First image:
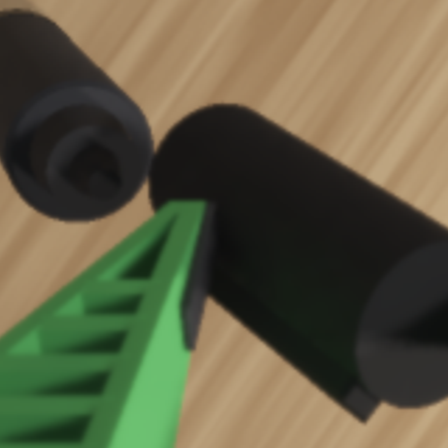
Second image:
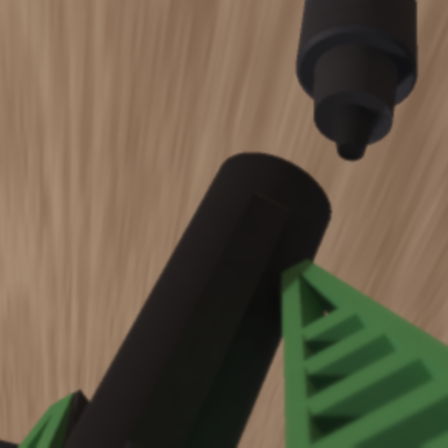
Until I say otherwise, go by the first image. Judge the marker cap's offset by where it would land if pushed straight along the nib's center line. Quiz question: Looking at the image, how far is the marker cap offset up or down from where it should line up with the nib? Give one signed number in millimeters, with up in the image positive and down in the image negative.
+0.8 mm

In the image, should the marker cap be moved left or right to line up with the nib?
Left

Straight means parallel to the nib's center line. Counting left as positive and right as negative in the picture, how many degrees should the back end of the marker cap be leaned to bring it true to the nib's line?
12°

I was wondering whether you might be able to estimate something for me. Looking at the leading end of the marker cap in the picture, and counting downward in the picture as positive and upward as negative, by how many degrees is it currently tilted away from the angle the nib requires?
-6°

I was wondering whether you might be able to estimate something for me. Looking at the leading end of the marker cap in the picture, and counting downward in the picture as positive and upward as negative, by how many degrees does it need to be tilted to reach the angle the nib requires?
+6°

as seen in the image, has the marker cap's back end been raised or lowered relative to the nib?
it's been lowered.
